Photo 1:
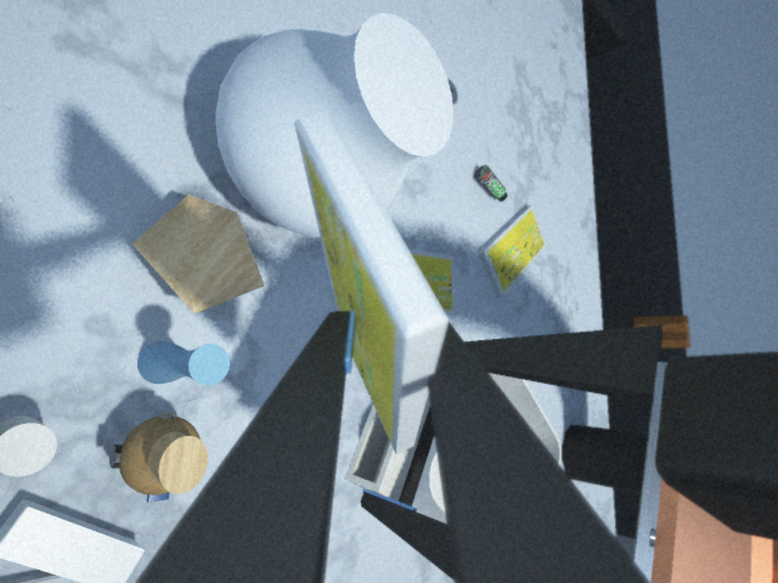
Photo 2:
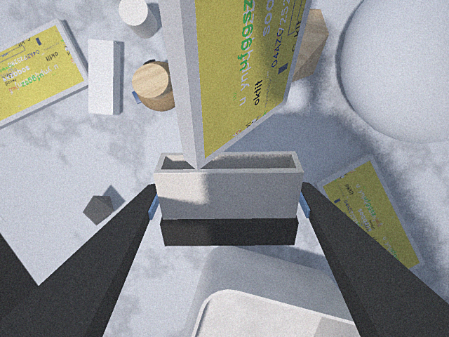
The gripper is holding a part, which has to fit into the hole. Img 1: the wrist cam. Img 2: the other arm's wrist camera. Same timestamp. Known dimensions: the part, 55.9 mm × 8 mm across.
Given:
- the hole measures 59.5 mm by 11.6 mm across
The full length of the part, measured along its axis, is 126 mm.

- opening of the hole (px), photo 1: (388, 412)
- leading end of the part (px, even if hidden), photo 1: (376, 389)
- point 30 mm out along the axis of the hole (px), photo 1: (366, 389)
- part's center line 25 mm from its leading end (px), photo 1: (375, 371)
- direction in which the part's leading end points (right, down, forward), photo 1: [0.00, 0.47, 0.88]
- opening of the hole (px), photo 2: (228, 161)
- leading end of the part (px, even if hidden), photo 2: (239, 131)
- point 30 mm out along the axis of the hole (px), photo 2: (227, 97)
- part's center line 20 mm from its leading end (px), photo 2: (242, 93)
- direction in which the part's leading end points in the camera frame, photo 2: [-0.02, 0.61, 0.79]
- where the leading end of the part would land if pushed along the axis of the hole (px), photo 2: (239, 157)
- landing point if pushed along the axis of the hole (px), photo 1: (386, 399)

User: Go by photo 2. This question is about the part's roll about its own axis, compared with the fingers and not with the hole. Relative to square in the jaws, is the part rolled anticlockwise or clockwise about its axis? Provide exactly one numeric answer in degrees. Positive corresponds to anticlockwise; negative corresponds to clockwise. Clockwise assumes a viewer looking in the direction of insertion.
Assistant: 24

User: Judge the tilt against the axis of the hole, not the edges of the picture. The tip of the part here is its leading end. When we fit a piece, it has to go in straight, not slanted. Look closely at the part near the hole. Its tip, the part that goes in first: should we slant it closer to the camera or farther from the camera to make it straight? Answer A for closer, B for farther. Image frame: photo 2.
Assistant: A

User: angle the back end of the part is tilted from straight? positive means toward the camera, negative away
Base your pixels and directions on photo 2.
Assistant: +17°

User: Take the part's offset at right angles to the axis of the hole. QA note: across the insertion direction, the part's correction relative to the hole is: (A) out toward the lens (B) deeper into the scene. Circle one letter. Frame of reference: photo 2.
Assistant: A

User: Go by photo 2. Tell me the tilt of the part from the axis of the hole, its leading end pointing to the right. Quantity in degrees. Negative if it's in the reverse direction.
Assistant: -2

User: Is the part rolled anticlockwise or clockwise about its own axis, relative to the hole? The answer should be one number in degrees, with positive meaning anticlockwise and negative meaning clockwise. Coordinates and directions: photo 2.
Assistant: 46

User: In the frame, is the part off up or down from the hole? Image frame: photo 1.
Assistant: up

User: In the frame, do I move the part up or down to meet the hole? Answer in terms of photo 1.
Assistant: down
